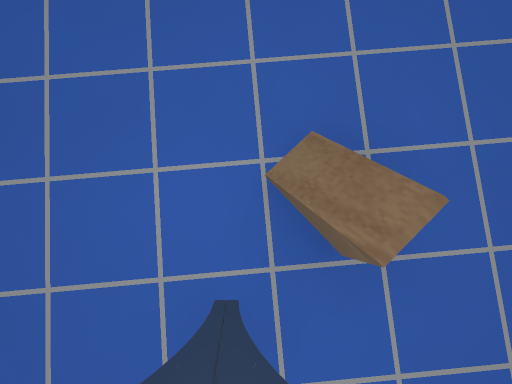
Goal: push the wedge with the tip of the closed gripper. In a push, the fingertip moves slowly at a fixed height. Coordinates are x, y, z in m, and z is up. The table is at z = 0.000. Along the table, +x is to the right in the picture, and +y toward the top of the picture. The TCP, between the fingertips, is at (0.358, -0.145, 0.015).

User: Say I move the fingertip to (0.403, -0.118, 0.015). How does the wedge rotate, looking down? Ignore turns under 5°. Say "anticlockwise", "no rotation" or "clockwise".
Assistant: anticlockwise

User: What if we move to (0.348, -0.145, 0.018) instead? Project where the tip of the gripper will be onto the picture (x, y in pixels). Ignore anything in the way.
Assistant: (197, 310)

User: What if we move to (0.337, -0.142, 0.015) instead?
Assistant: (172, 299)
